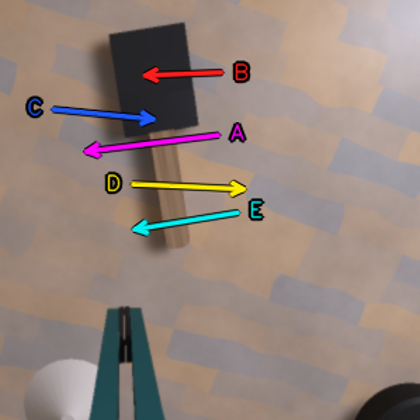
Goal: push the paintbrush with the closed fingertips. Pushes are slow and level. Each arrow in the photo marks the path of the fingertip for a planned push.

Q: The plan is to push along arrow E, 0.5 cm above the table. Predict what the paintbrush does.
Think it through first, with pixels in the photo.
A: The push goes from (237, 212) to (135, 229).
In the photo, it goes mostly left.
The center of mass is at (159, 120).
The push's line passes below the center of mass.
Pushing left, below the center of mass, turns it clockwise.
Answer: It slides, and turns clockwise by about 25° (seen from above).
